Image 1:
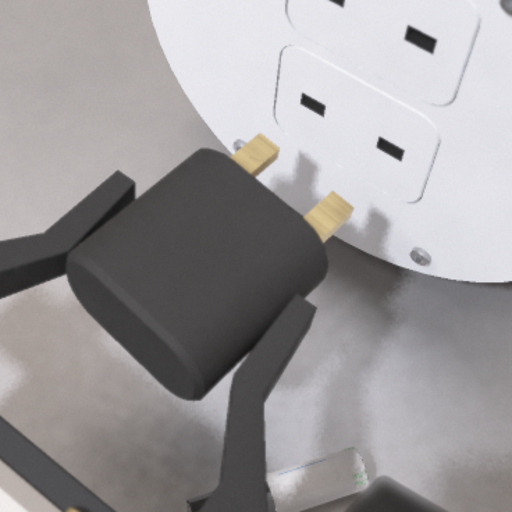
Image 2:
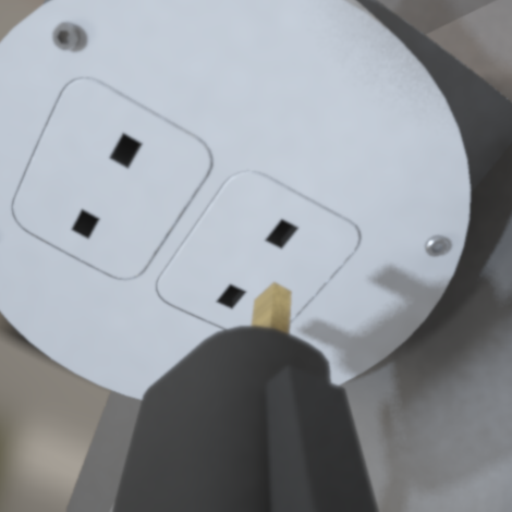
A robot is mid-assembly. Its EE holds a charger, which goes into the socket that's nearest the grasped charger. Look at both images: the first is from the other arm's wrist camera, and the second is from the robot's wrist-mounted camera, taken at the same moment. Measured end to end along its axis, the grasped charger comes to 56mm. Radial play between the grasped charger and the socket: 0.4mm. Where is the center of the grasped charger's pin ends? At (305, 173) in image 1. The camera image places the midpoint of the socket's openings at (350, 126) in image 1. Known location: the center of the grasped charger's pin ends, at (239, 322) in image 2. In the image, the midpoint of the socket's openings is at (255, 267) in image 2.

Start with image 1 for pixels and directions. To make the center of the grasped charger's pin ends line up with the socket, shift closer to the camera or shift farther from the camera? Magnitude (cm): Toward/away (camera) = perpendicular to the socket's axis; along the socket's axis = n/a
0.38 cm farther

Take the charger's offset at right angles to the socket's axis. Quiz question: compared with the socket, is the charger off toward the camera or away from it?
Toward it

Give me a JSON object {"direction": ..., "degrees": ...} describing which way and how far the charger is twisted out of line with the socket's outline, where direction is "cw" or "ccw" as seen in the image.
{"direction": "cw", "degrees": 3.3}

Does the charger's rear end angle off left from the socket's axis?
yes

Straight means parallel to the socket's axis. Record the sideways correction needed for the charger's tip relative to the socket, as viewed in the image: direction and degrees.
Left, 7.1°
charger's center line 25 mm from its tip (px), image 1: (232, 238)
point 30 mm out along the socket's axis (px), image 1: (281, 209)
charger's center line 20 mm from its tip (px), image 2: (227, 406)
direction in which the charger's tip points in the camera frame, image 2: [0.06, -0.45, 0.89]
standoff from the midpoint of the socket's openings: 2.07 cm
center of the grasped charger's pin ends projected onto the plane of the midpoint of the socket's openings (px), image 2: (240, 259)
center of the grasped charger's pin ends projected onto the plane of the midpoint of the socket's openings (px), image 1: (353, 116)
